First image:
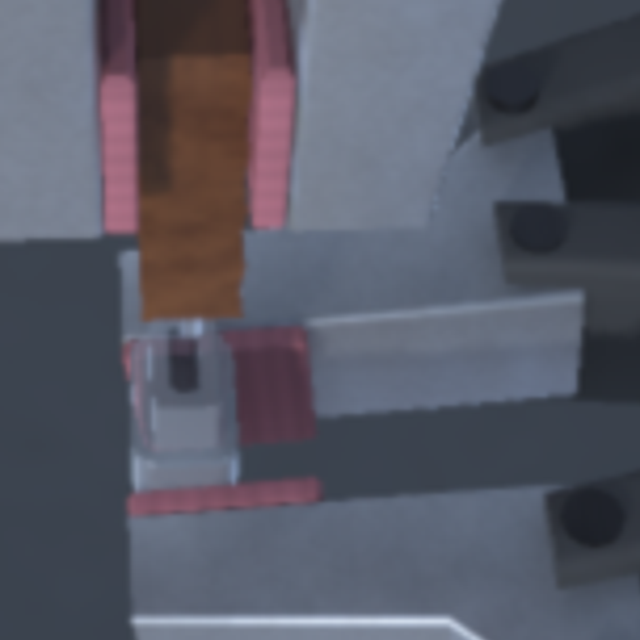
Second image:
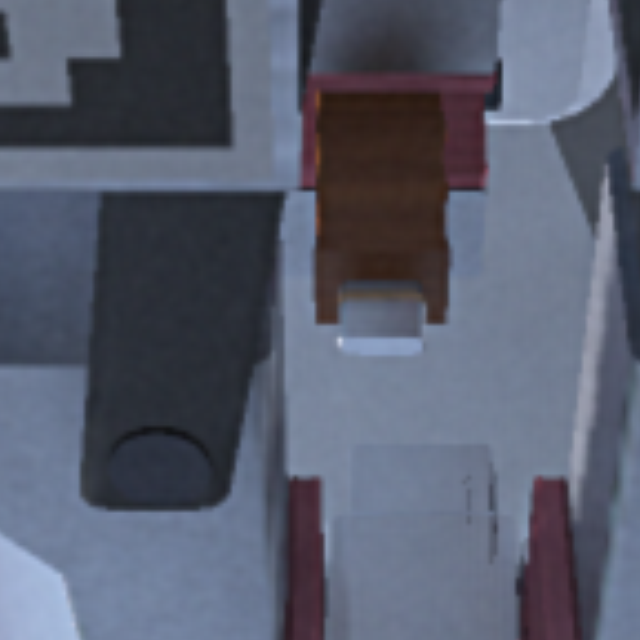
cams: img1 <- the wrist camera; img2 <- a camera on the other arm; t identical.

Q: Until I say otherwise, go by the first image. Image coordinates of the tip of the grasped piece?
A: (188, 306)
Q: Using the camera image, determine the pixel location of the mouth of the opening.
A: (184, 356)
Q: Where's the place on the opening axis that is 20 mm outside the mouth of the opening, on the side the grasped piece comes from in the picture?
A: (186, 199)
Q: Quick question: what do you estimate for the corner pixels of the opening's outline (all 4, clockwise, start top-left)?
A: (167, 322), (197, 321), (201, 390), (171, 391)
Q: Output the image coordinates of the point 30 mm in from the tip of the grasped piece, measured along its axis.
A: (190, 28)
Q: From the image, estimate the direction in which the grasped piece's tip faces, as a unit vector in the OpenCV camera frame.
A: [0.03, 0.62, 0.79]
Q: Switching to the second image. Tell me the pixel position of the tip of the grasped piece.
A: (382, 346)
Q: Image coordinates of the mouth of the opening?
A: (419, 471)
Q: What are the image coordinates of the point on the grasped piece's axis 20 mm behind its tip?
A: (379, 134)
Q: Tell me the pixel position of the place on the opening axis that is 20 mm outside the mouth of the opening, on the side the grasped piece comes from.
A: (414, 240)
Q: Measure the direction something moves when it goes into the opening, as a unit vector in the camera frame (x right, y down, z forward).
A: [0.00, 0.83, -0.55]
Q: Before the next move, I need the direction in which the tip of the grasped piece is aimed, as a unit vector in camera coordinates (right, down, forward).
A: [0.00, 0.83, -0.56]
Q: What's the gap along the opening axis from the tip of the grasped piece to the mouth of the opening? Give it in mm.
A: 10.3 mm
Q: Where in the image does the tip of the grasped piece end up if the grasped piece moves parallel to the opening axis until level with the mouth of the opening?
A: (383, 469)
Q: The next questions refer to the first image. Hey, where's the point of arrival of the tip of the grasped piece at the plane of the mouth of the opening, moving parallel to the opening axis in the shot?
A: (187, 381)
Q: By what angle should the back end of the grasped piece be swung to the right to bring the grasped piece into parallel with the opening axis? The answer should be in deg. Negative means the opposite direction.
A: 0
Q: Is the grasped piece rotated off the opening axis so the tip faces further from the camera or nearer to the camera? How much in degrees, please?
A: 0 degrees
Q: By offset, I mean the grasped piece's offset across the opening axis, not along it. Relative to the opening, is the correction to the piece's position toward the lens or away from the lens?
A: Away from the lens
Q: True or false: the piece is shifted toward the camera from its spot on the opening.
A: True
